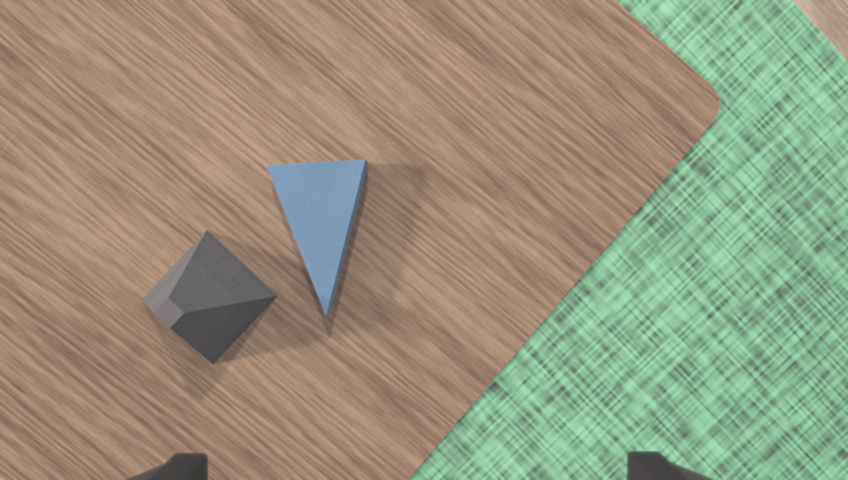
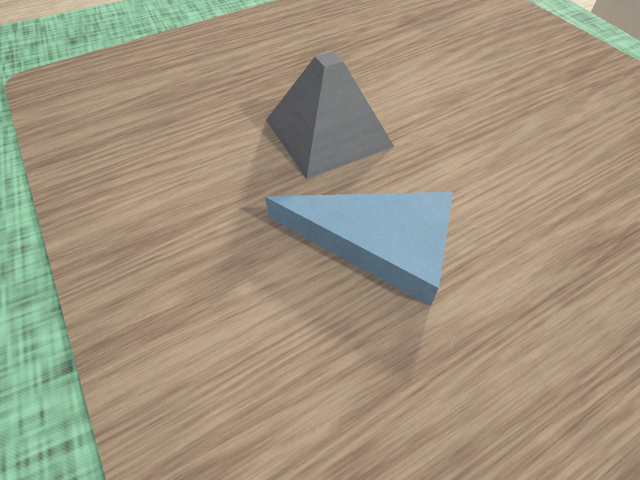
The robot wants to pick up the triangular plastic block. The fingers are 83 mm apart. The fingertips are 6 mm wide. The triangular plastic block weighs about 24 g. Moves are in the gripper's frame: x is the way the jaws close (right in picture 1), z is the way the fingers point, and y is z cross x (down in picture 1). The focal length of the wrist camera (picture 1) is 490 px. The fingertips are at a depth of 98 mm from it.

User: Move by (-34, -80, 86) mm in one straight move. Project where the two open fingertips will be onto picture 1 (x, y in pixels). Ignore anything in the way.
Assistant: (211, 136) and (438, 137)

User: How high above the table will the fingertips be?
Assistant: 77 mm

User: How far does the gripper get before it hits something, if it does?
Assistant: All the way

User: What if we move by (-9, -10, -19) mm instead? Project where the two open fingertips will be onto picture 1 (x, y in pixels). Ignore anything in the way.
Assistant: (101, 475) and (619, 472)

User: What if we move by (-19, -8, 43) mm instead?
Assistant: (205, 369) and (497, 368)

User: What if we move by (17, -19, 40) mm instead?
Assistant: (330, 332) and (627, 331)

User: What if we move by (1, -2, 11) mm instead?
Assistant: (233, 440) and (608, 438)

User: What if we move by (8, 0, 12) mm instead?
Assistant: (266, 445) and (636, 444)

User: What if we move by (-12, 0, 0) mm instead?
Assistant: (149, 474) and (567, 472)
